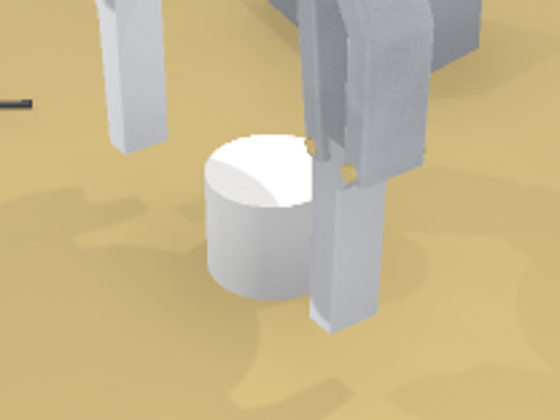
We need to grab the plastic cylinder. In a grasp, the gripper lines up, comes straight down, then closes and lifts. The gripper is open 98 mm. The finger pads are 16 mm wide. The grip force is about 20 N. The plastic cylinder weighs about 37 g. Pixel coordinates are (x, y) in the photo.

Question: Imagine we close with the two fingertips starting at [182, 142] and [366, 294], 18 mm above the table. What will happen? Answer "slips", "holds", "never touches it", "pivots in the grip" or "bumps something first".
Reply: holds
